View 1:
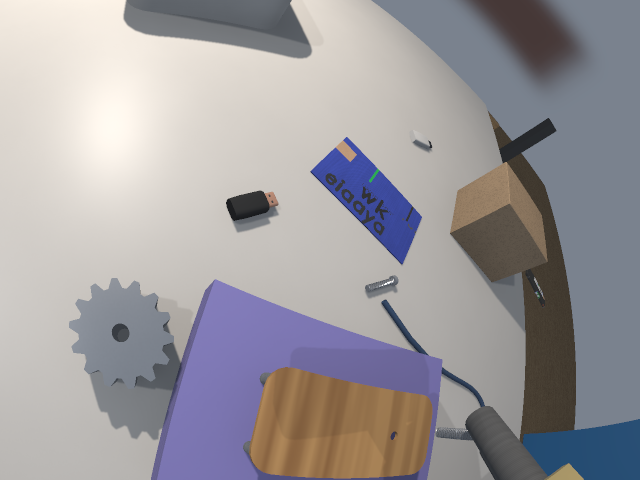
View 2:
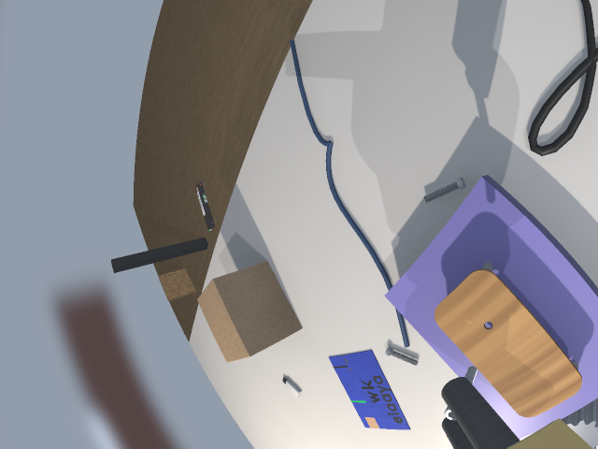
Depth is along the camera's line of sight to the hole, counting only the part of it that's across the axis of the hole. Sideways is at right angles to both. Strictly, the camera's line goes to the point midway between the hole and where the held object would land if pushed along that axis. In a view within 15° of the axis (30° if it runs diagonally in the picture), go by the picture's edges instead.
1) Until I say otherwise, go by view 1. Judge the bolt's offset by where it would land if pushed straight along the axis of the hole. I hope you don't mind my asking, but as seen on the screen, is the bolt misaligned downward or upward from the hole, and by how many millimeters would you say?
Upward, 3.6 mm
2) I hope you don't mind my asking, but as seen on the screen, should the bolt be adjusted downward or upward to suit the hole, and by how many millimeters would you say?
Downward, 3.6 mm
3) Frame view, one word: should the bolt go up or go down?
down
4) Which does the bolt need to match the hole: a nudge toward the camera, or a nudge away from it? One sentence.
It needs a nudge away from the camera.
